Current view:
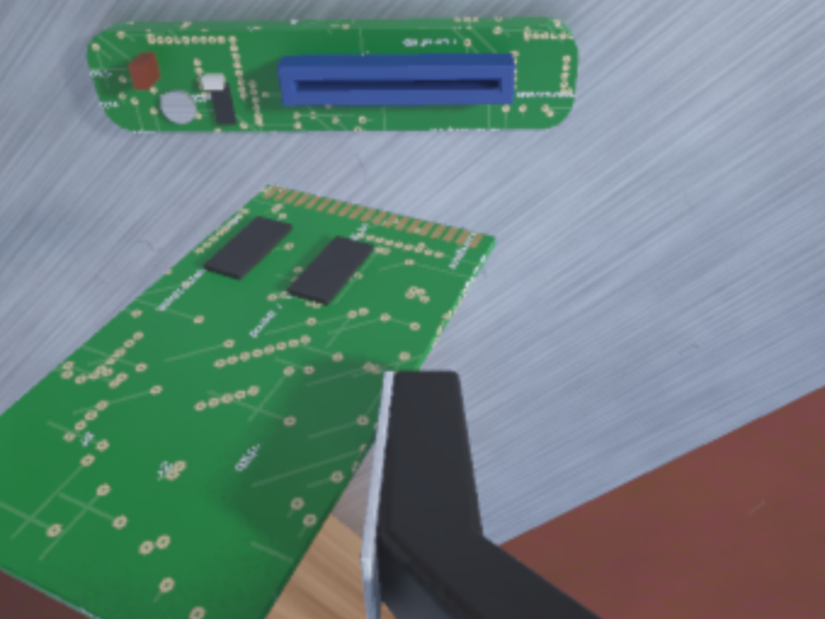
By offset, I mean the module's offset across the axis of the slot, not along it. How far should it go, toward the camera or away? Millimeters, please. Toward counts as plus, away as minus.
+5 mm
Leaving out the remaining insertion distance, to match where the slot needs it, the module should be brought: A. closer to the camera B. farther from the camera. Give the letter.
A
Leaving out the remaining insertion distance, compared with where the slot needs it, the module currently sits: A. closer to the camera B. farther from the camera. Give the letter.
B
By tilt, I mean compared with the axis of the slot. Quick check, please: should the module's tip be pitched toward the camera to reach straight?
No
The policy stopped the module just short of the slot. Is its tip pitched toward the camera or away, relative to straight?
Its tip is pitched toward the camera.
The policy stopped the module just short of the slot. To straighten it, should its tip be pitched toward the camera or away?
Its tip should be pitched away from the camera.
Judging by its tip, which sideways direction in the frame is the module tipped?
Right
